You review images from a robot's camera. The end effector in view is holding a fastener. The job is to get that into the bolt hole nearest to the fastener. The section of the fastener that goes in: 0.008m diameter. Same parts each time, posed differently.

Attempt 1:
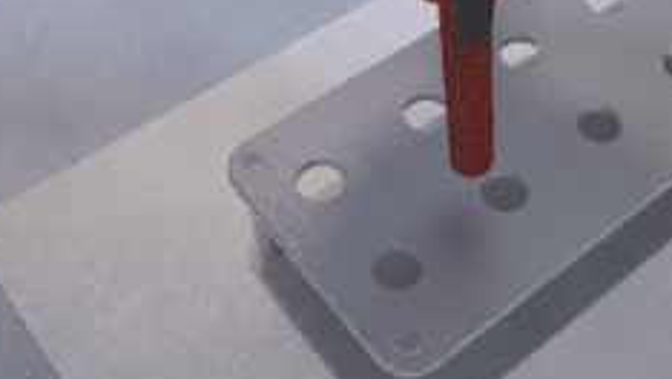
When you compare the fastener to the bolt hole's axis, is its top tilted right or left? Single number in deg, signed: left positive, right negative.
5

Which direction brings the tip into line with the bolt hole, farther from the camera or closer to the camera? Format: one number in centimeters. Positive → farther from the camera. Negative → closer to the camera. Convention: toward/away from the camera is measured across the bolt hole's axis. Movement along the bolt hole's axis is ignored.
0.14
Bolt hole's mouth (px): x=504, y=191
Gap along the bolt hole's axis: 1.09 cm

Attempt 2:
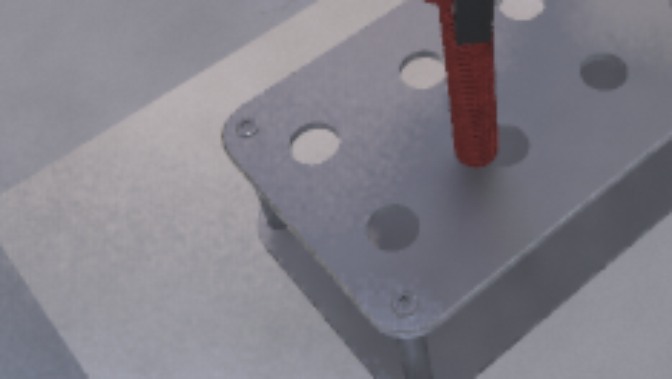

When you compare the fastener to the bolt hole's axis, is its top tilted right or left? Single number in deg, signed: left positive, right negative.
1

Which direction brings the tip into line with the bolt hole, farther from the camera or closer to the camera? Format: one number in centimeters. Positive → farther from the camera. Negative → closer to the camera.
0.08
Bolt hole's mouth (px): x=504, y=145
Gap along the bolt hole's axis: 0.02 cm

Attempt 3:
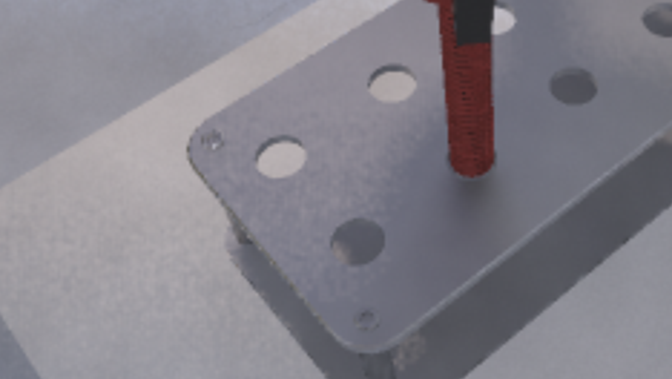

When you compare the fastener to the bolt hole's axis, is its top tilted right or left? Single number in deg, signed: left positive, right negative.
0

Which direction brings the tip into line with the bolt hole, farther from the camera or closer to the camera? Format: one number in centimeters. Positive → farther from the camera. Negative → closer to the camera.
0.05
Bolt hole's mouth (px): x=471, y=159
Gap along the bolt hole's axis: 0.07 cm

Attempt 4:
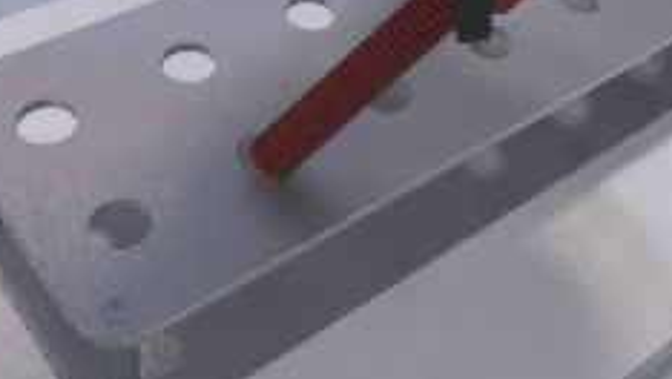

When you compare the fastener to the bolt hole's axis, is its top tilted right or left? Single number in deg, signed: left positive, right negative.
-33

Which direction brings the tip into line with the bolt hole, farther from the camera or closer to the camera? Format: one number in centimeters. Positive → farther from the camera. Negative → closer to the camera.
0.31
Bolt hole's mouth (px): x=264, y=152
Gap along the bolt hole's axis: 0.22 cm

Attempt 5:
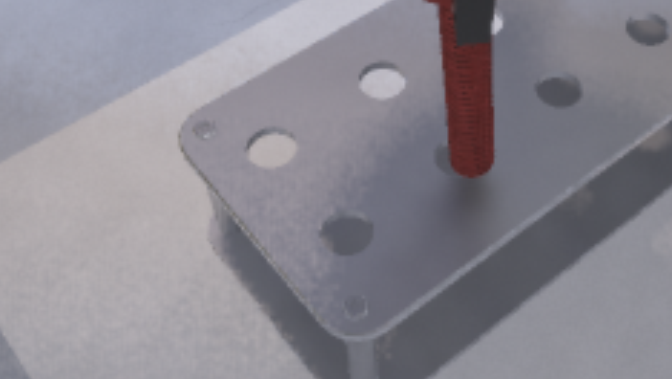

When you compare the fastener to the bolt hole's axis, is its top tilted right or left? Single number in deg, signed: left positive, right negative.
3

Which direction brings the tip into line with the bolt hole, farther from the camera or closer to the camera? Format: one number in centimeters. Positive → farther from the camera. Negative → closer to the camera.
0.38
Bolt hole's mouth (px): x=459, y=156
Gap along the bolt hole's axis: 0.45 cm

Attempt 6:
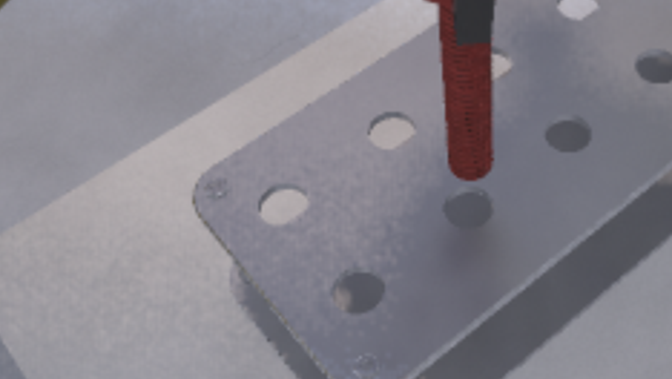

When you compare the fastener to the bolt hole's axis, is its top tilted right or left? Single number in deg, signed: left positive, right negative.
-1

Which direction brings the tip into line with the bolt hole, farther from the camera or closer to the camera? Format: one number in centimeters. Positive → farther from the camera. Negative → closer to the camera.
-0.23
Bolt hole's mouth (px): x=468, y=207
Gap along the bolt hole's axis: 1.07 cm

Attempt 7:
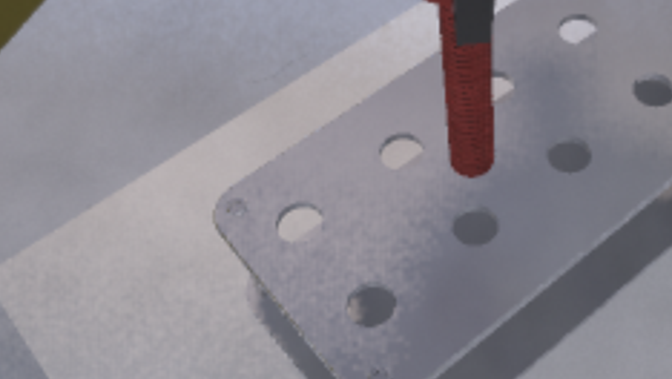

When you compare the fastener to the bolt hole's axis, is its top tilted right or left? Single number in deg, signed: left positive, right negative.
0

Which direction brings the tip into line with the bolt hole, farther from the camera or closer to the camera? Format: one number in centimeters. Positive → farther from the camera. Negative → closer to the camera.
0.00
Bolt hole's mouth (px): x=475, y=225
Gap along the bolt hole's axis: 2.22 cm

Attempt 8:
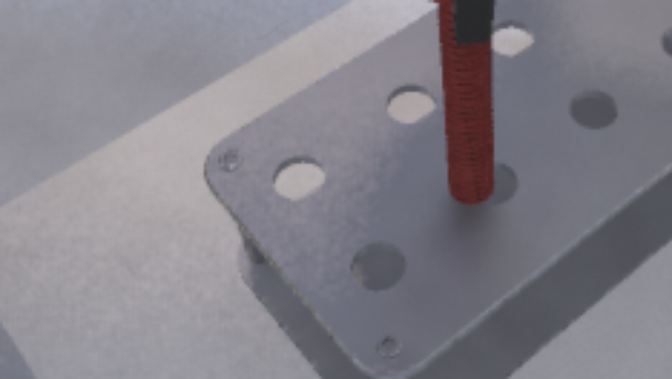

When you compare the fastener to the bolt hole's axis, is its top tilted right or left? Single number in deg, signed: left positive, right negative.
1

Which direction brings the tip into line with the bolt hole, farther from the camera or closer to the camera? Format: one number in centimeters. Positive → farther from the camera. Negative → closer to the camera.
0.26
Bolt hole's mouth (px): x=492, y=183
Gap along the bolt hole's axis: 0.23 cm
